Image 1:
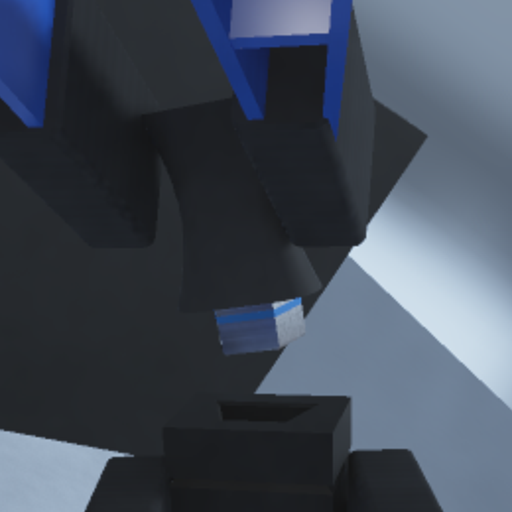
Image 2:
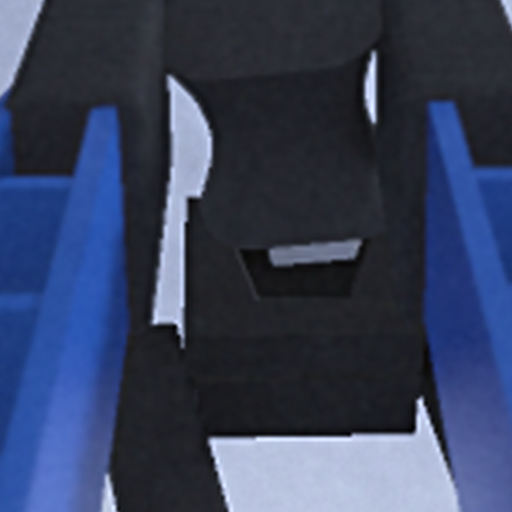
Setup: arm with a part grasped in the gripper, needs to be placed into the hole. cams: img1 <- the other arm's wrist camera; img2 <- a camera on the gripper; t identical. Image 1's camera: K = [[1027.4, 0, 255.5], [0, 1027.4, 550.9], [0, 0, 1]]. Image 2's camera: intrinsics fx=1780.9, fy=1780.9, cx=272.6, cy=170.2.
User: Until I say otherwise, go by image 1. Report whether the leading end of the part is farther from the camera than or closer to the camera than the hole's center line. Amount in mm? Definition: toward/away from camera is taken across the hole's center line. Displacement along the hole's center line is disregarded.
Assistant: closer, 4.5 mm
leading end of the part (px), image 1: (257, 346)
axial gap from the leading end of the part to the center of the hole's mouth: 11.5 mm
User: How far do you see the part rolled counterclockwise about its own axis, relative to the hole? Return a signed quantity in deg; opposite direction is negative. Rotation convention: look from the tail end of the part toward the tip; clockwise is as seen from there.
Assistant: 0
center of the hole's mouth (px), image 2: (302, 262)
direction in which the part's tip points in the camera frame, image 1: [0.17, 0.90, 0.40]
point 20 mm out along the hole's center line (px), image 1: (254, 283)
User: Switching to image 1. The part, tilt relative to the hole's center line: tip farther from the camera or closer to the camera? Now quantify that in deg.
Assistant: closer, 1°
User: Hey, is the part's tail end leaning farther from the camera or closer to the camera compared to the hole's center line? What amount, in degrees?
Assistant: farther, 1°
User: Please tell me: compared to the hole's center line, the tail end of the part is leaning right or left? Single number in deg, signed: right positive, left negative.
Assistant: -8
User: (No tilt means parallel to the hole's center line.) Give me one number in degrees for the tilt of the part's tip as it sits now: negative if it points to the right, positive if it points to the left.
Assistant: -8°
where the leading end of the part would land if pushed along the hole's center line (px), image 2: (313, 294)
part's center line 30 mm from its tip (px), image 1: (220, 133)
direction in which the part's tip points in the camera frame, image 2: [0.14, 0.59, 0.79]
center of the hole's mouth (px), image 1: (260, 411)
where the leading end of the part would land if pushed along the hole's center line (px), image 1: (260, 419)
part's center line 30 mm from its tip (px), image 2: (273, 50)
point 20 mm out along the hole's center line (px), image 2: (302, 151)
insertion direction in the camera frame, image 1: [0.04, 0.91, 0.42]
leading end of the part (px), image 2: (313, 234)
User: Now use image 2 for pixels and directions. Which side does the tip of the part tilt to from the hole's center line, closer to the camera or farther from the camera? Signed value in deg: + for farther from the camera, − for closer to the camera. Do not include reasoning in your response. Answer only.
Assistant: 1
